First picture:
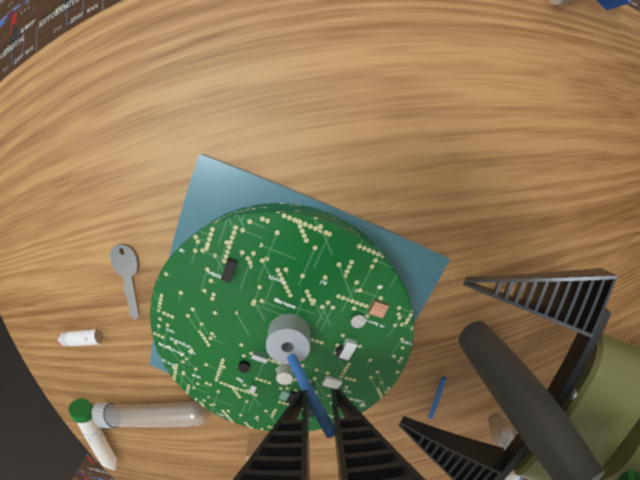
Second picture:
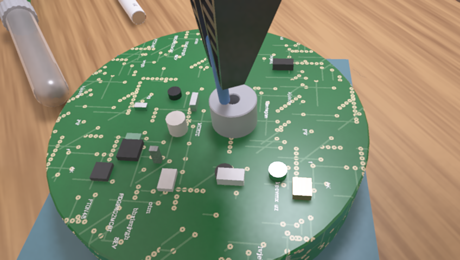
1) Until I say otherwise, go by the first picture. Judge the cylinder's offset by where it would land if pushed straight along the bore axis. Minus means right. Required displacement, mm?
1.9 mm

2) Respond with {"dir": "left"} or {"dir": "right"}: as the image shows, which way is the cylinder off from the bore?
{"dir": "right"}

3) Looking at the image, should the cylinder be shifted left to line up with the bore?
Yes

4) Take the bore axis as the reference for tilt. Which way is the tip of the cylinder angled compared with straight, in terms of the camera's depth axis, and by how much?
Toward the camera, 4°

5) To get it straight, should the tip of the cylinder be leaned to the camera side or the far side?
Lean it 4° to the far side.

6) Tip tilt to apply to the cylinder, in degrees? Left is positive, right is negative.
-21°

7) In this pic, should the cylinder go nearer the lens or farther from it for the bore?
Nearer

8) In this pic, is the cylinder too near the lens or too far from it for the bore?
Too far
